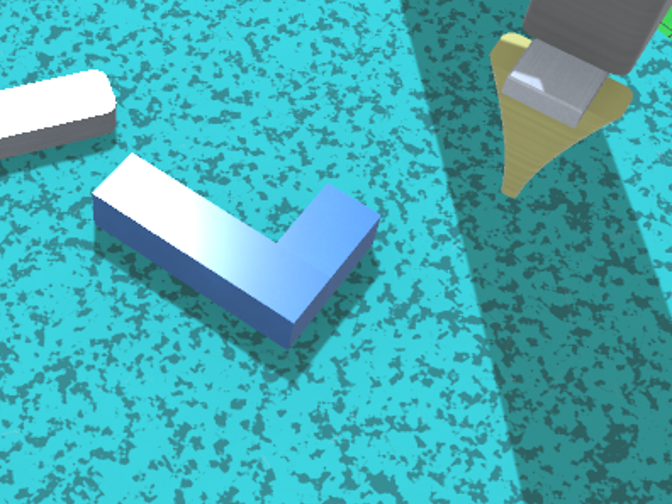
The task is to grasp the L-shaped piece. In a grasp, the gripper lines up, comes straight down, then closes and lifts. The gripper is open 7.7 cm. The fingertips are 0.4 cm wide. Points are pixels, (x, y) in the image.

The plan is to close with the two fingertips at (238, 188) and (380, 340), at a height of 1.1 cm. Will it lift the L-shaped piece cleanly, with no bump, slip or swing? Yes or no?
Yes
